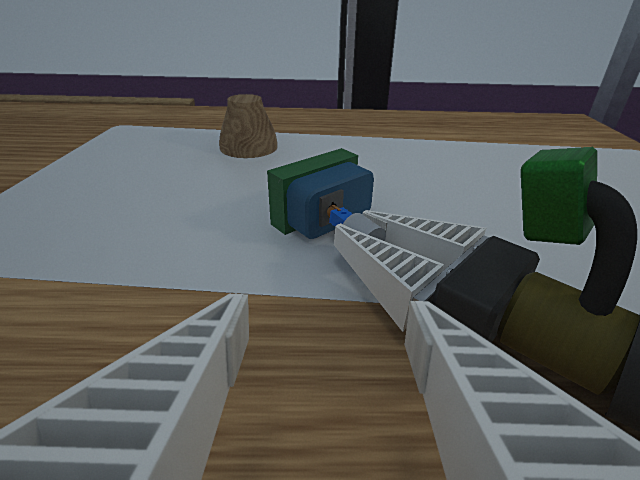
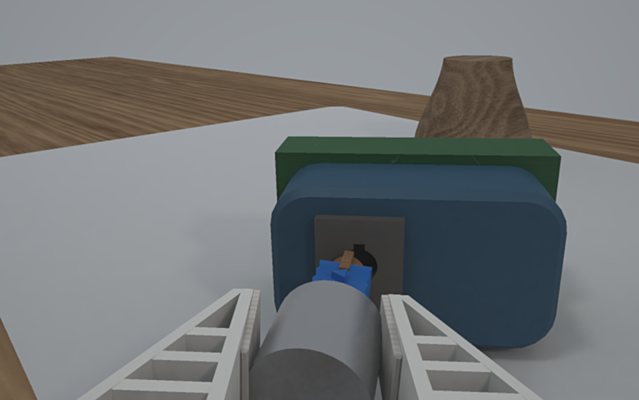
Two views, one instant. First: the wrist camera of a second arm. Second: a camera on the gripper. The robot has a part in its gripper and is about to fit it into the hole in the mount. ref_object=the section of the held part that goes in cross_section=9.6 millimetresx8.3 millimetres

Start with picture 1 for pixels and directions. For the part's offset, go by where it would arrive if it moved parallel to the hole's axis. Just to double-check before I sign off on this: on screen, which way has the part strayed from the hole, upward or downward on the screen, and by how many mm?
Downward, 1.8 mm
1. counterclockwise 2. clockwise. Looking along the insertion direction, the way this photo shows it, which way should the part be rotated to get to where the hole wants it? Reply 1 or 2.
1
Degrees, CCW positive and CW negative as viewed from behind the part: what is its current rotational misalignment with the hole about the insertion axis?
-5°
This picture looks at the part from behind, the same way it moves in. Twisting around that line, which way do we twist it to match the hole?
Counterclockwise.
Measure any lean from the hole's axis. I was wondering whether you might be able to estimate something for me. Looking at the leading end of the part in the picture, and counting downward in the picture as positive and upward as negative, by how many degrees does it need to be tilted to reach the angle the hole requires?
+4°
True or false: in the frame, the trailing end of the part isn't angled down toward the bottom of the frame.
False
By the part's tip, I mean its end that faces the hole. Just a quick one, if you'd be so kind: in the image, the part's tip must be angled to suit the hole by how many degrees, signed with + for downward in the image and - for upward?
+4°
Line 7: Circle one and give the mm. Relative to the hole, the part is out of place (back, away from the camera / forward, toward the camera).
Forward, toward the camera, 1.6 mm
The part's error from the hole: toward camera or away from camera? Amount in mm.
Toward camera, 1.6 mm.
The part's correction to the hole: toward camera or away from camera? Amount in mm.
Away from camera, 1.6 mm.
